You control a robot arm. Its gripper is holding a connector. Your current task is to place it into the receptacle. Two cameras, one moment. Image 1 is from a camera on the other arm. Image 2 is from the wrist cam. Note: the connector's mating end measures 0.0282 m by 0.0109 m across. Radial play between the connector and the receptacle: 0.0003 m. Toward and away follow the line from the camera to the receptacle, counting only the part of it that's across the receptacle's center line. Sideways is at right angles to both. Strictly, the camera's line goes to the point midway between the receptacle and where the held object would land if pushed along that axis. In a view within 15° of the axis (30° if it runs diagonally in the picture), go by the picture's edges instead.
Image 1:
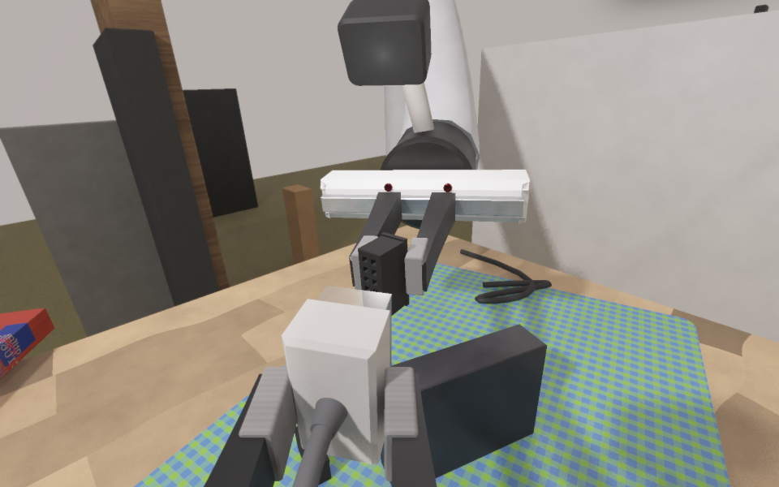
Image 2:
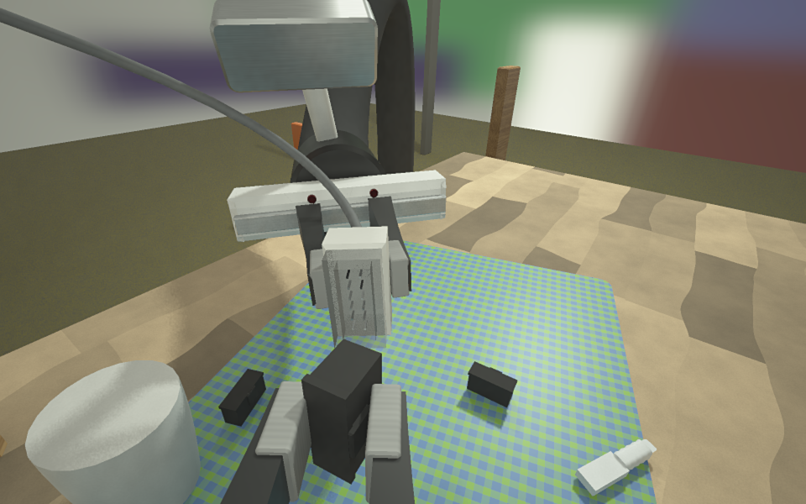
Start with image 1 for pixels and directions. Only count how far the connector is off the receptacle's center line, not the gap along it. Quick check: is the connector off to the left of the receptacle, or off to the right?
It's off to the left.

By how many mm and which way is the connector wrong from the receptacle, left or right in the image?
4 mm left

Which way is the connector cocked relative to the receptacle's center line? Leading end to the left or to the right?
Left

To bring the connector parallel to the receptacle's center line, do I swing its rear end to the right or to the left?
Left

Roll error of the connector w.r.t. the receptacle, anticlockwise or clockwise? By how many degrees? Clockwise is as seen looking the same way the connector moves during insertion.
Clockwise, 3.8°

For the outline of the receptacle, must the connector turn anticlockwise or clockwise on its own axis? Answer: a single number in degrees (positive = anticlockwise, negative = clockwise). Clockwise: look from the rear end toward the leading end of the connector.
3.8

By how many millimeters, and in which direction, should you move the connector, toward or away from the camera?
5 mm toward the camera

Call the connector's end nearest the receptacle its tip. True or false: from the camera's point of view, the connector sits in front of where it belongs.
False

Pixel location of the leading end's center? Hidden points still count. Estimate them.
(371, 286)

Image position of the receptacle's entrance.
(360, 340)

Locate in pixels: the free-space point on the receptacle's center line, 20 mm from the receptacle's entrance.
(377, 300)

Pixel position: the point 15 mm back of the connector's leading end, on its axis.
(395, 269)

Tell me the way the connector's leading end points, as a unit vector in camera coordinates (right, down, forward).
[-0.62, 0.35, -0.70]

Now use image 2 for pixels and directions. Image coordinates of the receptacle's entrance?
(355, 306)

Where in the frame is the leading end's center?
(364, 386)

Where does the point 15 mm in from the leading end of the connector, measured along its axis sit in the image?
(330, 431)

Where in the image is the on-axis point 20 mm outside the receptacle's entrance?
(347, 347)

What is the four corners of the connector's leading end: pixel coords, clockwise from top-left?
(344, 338), (382, 352), (382, 429), (348, 413)

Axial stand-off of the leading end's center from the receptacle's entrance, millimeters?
32 mm

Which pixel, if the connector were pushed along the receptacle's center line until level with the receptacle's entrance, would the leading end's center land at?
(373, 313)

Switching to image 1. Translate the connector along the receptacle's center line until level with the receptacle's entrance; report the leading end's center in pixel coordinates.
(343, 344)

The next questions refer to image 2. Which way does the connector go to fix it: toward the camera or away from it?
Toward the camera, 2 mm.

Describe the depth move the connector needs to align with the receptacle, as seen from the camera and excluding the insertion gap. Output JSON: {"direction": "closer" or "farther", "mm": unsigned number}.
{"direction": "closer", "mm": 2}
